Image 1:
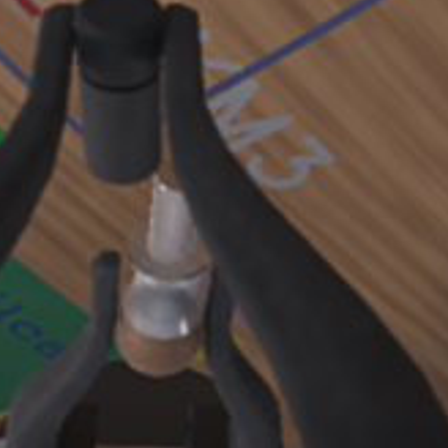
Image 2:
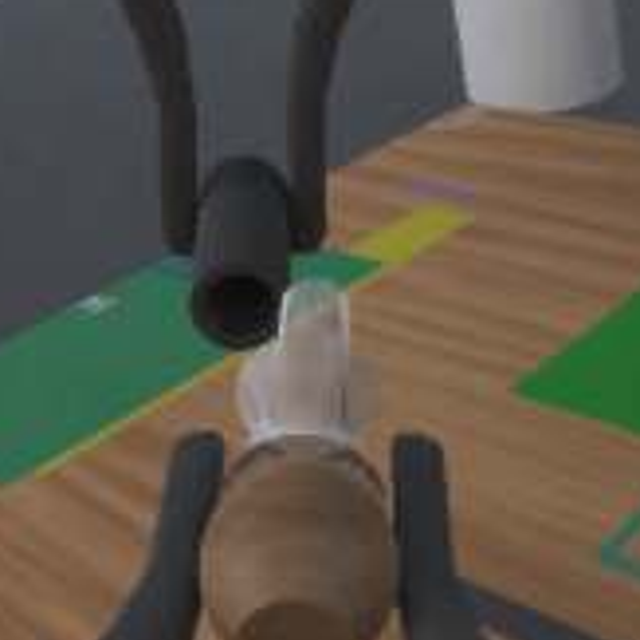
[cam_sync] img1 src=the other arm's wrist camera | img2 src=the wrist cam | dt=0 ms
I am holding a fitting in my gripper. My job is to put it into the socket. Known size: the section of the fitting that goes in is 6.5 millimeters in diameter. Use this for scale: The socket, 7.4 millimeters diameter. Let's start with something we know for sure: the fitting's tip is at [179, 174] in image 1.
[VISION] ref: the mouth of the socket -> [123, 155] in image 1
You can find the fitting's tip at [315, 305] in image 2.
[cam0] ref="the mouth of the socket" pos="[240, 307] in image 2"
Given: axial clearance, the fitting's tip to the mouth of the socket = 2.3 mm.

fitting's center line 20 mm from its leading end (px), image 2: [308, 418]

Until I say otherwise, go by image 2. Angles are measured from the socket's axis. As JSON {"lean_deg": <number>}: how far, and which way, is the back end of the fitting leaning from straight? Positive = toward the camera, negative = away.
{"lean_deg": 2}

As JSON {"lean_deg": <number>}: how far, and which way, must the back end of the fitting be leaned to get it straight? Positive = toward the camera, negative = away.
{"lean_deg": -2}

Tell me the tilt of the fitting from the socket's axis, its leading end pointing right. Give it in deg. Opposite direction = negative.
3

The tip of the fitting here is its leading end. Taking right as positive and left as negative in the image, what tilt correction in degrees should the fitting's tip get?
-3°
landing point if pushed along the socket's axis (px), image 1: [180, 163]

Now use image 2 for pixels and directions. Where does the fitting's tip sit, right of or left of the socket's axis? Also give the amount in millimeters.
7.5 mm right

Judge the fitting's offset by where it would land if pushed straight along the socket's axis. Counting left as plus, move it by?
7.5 mm
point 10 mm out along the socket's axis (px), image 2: [238, 362]
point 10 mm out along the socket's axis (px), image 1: [124, 200]
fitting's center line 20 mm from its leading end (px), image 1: [169, 261]

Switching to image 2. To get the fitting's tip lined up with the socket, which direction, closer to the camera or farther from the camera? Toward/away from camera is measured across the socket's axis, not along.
farther

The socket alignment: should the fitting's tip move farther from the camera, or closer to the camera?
farther
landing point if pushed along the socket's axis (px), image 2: [314, 293]

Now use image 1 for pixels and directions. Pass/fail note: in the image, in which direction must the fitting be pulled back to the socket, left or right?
Left

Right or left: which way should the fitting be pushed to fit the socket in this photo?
It should be pushed to the left.
